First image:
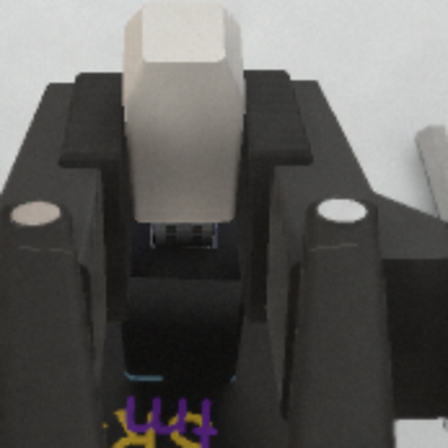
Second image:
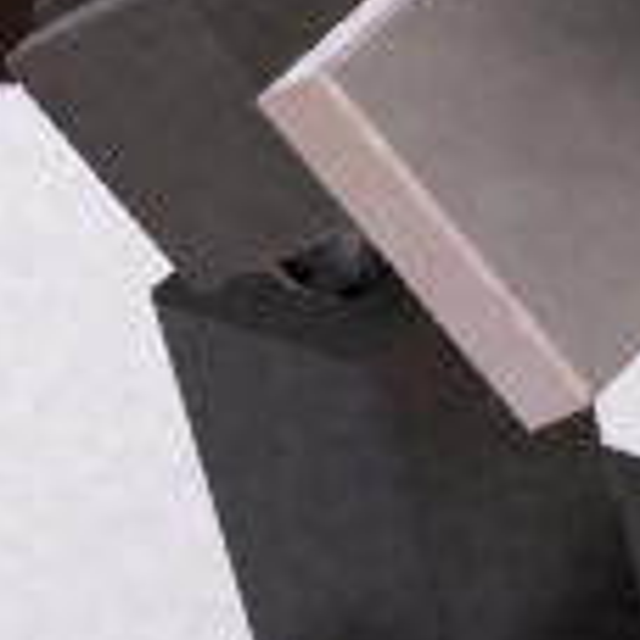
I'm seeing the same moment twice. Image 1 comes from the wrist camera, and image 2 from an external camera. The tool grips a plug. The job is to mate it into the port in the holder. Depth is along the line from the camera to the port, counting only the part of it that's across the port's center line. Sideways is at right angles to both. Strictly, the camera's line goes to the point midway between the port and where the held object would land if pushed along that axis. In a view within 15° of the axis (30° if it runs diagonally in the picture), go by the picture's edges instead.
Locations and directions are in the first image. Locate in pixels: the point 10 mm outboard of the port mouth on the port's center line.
(184, 186)
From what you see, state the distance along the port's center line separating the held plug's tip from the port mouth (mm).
1.4
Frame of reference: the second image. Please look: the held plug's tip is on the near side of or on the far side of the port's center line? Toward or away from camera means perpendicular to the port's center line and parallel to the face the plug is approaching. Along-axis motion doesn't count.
near side
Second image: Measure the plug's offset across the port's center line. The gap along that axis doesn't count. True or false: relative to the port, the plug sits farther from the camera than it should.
False
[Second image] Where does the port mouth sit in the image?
(348, 251)
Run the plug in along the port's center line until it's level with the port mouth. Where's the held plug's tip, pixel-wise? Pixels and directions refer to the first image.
(183, 228)
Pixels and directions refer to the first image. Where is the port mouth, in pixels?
(184, 220)
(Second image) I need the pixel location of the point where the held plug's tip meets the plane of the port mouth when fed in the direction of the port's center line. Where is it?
(364, 256)
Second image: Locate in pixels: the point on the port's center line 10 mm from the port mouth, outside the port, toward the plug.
(315, 128)
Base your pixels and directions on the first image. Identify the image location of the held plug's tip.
(183, 224)
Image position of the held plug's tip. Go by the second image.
(359, 239)
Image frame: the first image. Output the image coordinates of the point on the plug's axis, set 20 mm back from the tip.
(183, 150)
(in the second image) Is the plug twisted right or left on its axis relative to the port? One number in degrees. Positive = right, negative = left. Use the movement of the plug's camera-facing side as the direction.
+3
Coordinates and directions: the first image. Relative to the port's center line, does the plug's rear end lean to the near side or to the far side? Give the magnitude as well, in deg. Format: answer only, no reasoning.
0°
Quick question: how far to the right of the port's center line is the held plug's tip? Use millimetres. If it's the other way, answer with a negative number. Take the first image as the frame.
-0.1
